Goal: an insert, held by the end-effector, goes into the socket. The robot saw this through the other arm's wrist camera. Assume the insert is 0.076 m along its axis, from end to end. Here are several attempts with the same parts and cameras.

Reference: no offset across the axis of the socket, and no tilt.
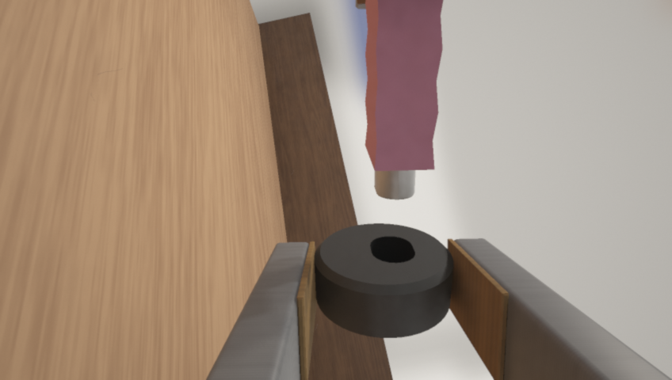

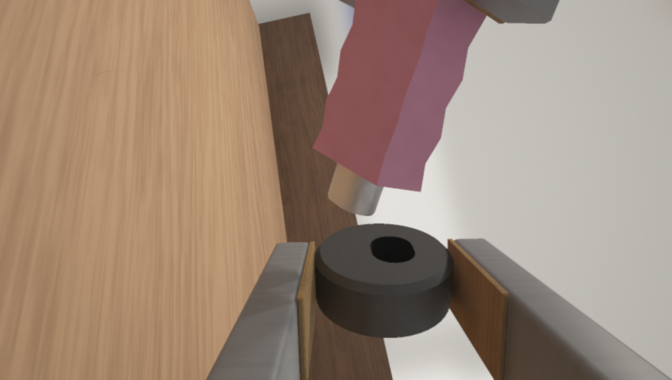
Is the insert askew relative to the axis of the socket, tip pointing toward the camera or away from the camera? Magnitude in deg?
Toward, 6 degrees
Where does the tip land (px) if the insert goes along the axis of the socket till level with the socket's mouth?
(351, 262)

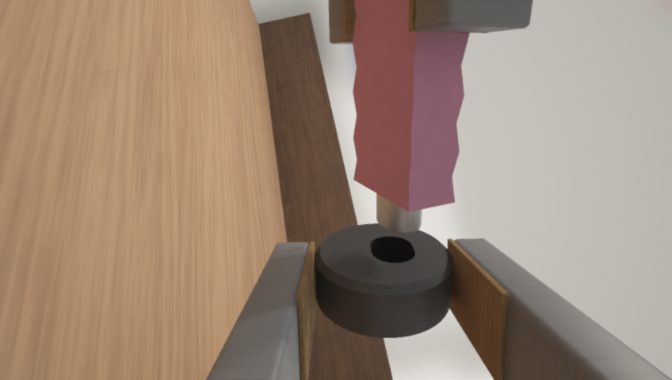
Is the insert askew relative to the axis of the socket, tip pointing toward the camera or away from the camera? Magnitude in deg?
0 degrees
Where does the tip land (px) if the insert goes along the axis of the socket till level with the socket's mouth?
(397, 248)

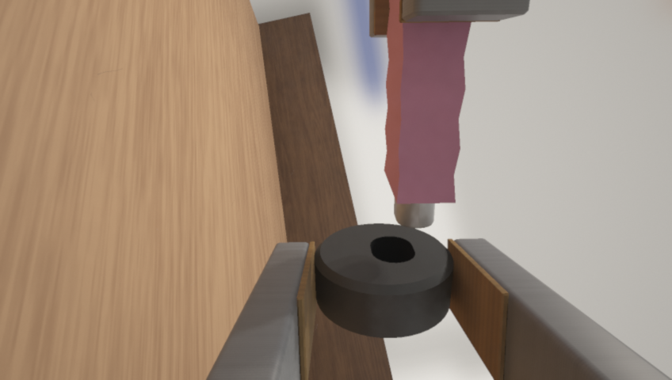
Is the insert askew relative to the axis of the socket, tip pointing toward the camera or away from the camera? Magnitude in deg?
0 degrees
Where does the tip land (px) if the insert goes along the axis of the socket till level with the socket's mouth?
(411, 248)
